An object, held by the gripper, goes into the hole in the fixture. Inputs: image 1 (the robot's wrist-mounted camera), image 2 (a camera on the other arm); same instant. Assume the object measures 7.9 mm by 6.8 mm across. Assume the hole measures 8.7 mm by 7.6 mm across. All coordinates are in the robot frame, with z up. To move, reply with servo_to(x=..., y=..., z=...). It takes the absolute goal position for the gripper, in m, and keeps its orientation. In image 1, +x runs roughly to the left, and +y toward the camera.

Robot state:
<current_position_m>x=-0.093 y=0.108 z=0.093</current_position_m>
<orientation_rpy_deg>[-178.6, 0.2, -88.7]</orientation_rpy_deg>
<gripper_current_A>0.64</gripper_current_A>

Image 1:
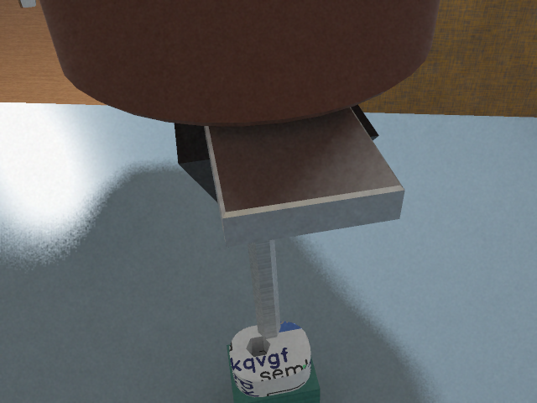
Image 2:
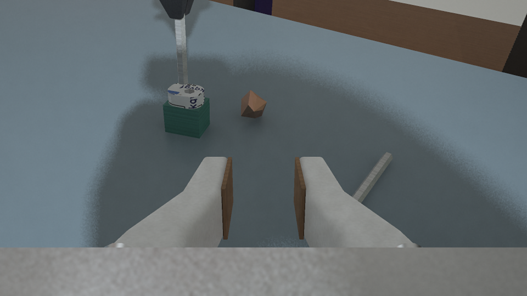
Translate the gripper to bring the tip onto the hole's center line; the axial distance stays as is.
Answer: servo_to(x=-0.089, y=0.109, z=0.093)
